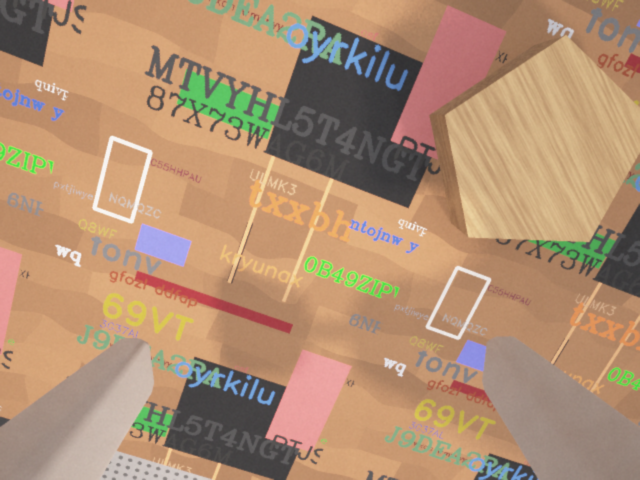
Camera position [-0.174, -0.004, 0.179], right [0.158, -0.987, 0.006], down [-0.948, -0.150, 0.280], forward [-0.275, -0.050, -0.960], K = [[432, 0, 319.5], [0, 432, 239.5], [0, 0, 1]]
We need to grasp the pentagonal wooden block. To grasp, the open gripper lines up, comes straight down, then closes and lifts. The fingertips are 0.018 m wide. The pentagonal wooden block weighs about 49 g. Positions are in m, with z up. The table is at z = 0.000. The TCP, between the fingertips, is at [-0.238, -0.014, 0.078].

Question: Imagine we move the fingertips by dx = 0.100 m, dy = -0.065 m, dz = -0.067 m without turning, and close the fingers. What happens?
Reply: It slips out as the fingers close.

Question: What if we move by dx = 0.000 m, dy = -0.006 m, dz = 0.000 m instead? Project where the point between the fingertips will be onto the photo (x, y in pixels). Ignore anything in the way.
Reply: [339, 366]

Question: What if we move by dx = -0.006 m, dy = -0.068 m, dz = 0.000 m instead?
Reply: [556, 414]

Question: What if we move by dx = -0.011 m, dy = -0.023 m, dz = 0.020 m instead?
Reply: [409, 464]
